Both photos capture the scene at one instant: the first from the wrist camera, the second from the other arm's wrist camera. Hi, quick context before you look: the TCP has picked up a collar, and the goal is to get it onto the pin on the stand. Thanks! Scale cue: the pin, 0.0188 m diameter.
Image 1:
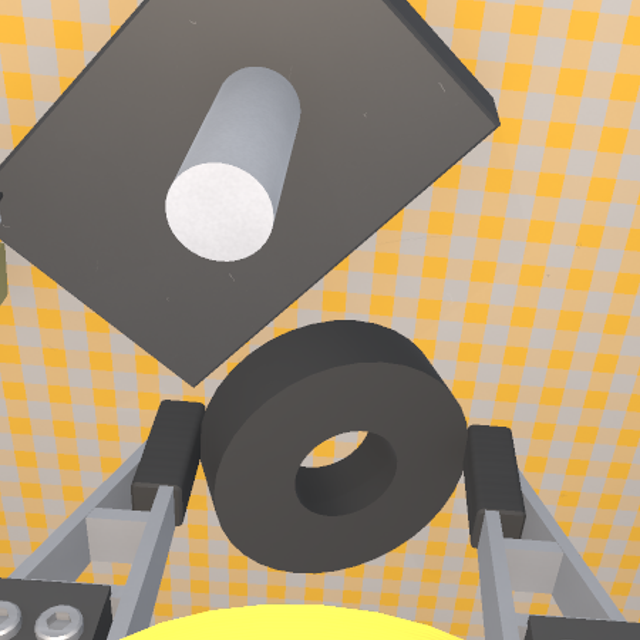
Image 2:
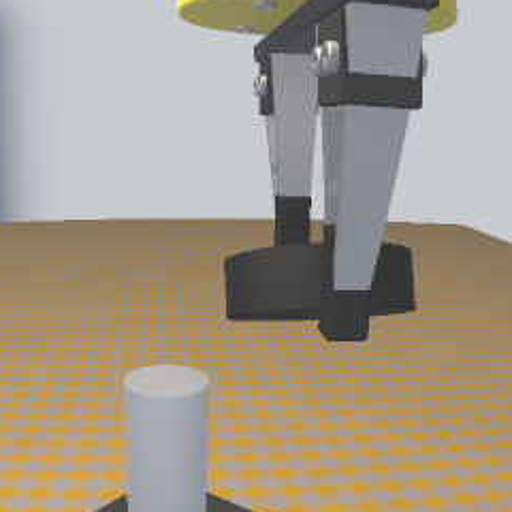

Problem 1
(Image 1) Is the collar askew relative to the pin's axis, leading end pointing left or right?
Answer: Left
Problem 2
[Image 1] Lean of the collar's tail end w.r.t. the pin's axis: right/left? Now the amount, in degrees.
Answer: 20° right
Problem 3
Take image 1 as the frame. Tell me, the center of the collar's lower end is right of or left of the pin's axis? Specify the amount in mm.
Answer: 26 mm right
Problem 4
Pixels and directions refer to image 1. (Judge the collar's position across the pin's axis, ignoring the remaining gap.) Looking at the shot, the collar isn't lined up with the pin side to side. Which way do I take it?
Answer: Left
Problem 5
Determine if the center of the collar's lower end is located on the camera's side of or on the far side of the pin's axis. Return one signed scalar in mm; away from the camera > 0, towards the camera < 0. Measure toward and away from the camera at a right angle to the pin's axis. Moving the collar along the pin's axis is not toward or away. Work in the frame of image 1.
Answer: 36
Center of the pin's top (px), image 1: (219, 213)
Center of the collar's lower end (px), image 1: (323, 427)
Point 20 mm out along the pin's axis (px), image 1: (199, 268)
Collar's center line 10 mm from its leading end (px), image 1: (339, 459)
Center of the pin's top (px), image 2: (166, 380)
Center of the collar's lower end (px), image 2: (321, 315)
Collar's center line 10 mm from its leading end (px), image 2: (318, 275)
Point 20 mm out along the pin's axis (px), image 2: (165, 291)
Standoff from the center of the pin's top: 8 mm
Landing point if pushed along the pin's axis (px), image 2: (318, 346)
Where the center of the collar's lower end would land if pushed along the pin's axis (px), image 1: (326, 401)
